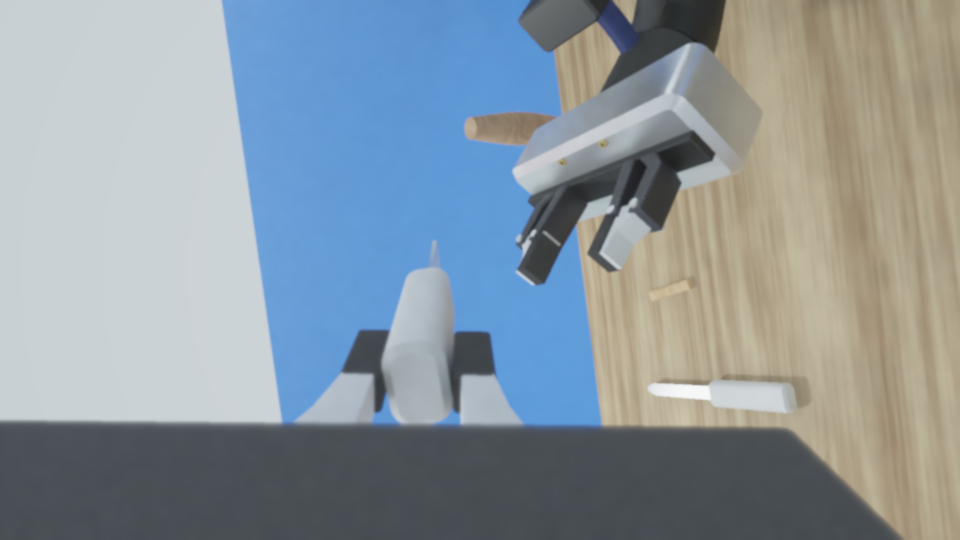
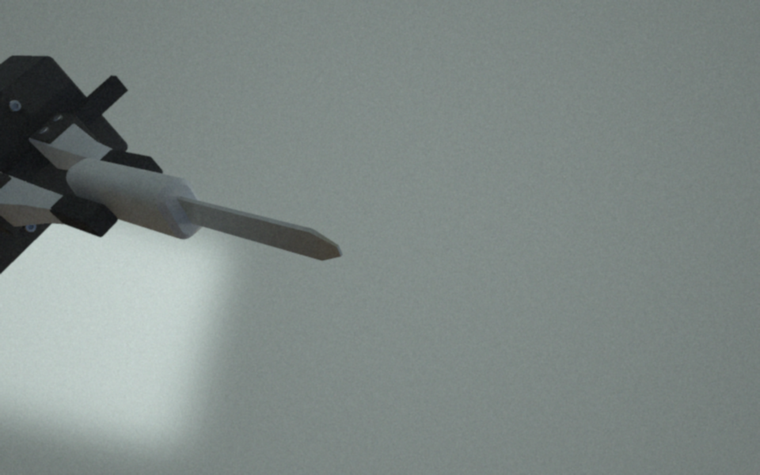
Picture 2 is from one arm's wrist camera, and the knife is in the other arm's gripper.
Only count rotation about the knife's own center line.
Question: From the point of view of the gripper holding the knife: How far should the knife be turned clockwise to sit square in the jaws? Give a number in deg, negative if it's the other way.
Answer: 10
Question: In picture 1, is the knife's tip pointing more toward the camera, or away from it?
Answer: Away
